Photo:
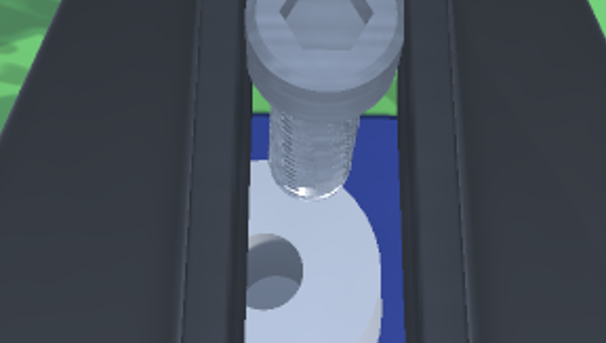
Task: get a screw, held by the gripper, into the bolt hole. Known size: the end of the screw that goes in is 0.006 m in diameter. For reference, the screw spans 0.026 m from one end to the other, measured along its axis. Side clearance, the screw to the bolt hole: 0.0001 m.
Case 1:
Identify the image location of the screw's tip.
(309, 163)
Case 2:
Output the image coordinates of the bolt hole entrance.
(264, 271)
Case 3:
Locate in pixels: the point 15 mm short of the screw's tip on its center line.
(318, 85)
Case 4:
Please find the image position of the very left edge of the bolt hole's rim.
(225, 271)
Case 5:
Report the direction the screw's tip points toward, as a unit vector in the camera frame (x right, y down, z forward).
[-0.04, 0.41, 0.91]
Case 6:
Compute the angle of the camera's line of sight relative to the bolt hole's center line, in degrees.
14
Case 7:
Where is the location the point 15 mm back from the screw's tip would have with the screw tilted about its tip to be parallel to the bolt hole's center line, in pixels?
(299, 91)
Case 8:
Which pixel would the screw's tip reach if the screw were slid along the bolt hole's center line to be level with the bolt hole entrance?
(318, 226)
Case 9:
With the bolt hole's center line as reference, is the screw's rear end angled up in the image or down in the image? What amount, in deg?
2 degrees up
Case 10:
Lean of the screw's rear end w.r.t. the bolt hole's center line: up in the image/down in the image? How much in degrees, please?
2 degrees up
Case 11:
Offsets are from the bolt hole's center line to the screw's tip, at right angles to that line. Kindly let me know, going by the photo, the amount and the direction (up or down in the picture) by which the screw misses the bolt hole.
Up, 4 mm
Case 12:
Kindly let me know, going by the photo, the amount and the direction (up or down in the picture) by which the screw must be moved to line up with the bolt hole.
Down, 4 mm
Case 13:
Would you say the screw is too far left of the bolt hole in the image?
No
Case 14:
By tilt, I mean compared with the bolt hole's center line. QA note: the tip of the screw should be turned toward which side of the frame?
Right
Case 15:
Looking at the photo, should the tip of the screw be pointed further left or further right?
It should be pointed further right.
